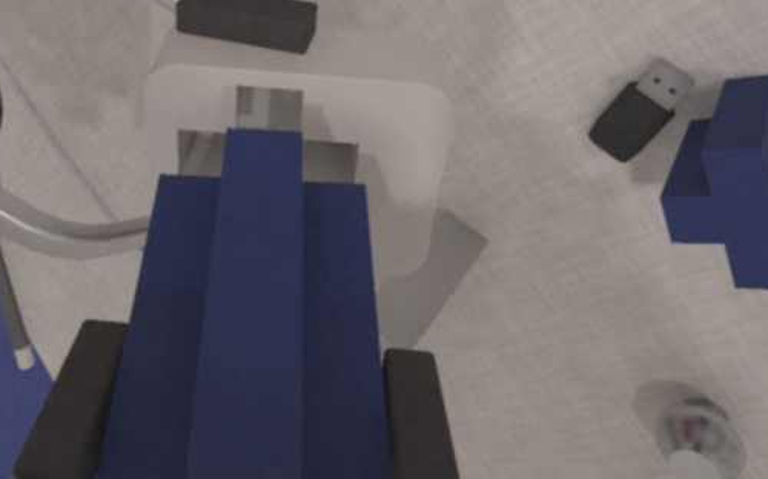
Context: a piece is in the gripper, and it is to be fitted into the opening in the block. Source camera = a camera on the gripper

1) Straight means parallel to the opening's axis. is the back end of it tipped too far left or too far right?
right
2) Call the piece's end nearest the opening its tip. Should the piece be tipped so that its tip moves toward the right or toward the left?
Its tip should move toward the right.
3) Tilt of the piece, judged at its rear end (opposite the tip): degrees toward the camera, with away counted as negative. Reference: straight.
-5°
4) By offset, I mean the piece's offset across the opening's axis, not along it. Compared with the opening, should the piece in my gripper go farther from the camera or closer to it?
It should go farther from the camera.
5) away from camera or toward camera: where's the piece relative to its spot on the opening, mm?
toward camera, 5.7 mm
